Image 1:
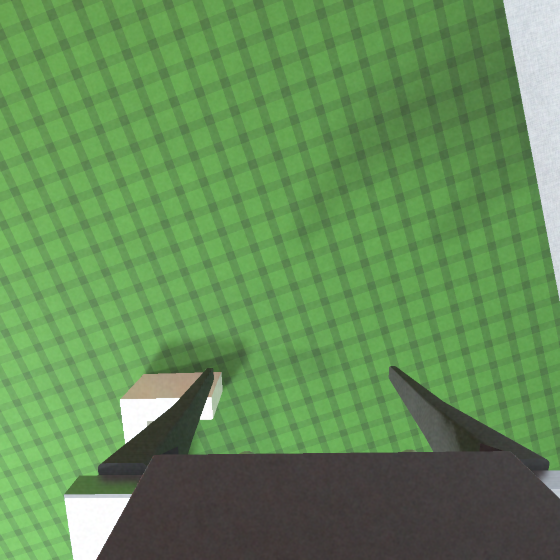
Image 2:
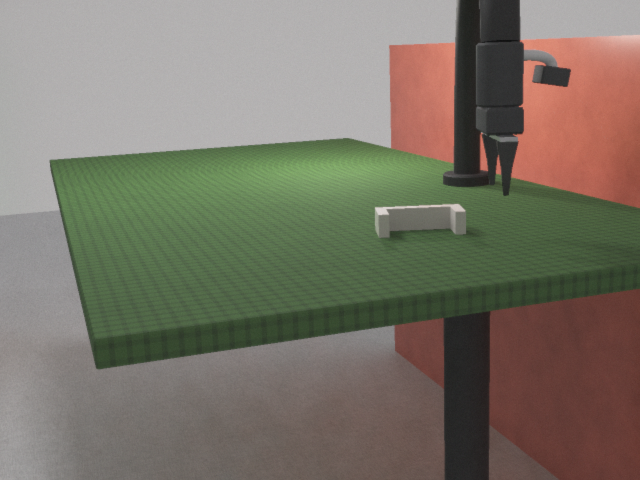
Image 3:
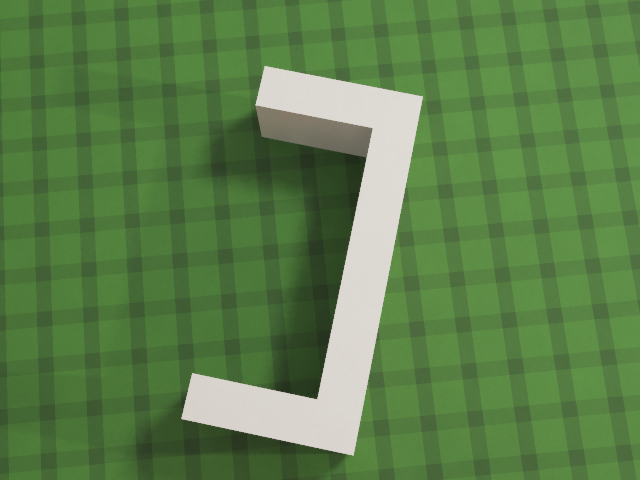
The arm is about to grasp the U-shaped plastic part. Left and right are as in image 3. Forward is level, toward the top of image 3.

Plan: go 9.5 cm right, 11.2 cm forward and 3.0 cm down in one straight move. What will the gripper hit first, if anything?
Nothing
